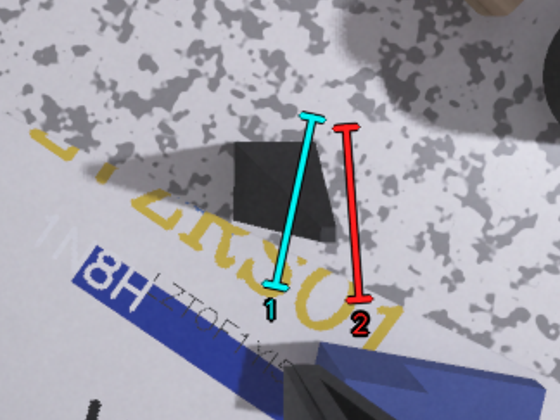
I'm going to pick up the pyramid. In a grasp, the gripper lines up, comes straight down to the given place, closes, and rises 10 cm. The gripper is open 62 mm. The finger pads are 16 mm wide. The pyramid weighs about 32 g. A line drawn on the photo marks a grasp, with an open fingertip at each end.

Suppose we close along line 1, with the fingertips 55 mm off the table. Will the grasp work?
Yes
